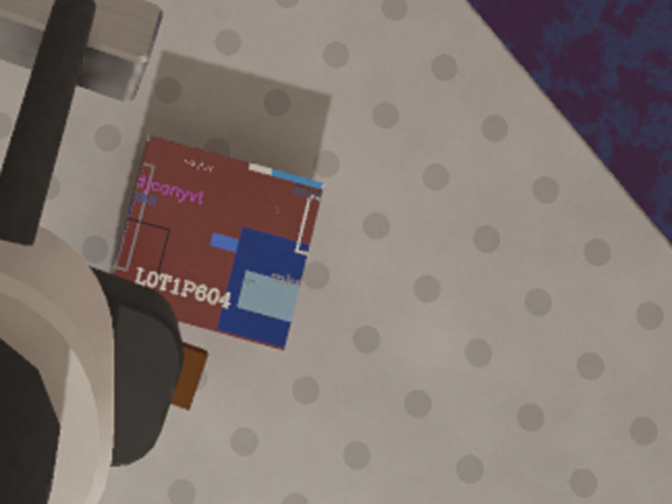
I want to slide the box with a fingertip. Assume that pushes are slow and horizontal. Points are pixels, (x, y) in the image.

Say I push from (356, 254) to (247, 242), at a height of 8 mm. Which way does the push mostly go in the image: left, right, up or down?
left

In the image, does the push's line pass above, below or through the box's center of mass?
Through it

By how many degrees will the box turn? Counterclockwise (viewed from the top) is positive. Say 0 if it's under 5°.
0
